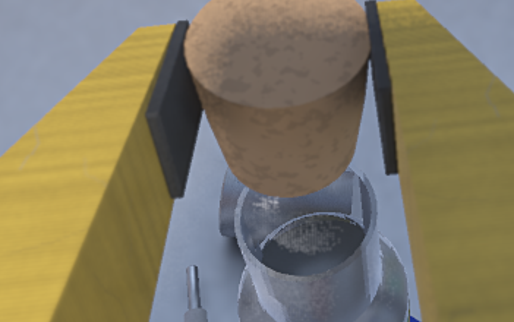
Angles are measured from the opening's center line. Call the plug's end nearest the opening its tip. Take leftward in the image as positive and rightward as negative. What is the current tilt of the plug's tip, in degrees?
3°
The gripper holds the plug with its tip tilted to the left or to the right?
The tip is tilted to the left.
